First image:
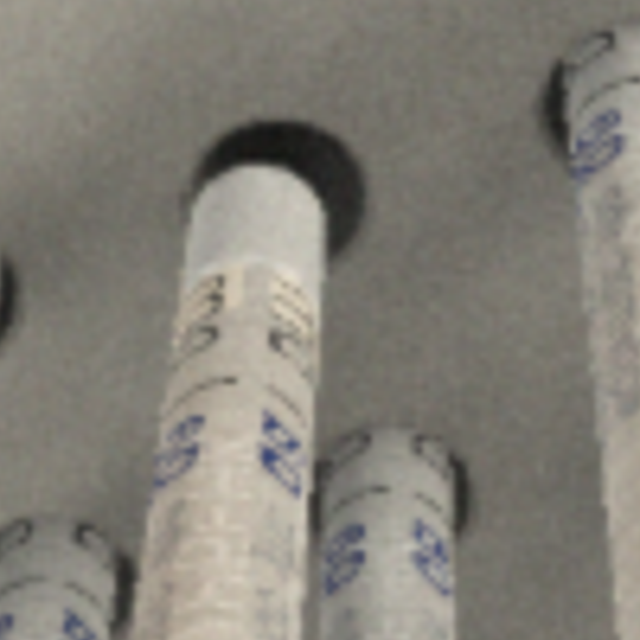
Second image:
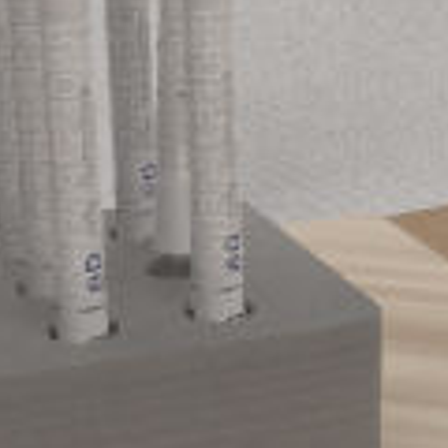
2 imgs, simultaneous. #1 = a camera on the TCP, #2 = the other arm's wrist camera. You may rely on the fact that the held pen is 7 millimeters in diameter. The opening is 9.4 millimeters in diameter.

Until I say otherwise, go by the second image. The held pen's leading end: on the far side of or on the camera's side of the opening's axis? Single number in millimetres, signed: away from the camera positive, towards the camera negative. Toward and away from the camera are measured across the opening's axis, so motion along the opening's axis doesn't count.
1
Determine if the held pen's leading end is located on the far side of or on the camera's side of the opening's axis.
Far side
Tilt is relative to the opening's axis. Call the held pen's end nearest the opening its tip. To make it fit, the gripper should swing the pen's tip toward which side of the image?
Right
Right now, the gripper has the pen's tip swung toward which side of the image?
Left
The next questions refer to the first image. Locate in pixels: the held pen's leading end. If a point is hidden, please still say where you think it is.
(258, 219)
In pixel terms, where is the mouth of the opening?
(277, 203)
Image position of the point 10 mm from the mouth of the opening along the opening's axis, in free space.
(272, 299)
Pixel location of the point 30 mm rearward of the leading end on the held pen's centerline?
(229, 501)
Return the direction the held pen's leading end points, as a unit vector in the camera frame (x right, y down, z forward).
[0.01, -0.33, 0.94]
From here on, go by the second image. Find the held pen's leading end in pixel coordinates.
(175, 254)
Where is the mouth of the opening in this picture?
(175, 267)
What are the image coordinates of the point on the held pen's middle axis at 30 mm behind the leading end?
(181, 56)
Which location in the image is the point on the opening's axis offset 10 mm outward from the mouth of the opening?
(173, 203)
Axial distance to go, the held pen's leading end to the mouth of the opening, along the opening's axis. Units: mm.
2 mm
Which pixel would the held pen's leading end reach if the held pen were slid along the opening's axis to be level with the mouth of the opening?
(176, 265)
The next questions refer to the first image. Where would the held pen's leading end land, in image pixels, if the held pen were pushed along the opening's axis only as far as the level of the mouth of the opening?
(259, 203)
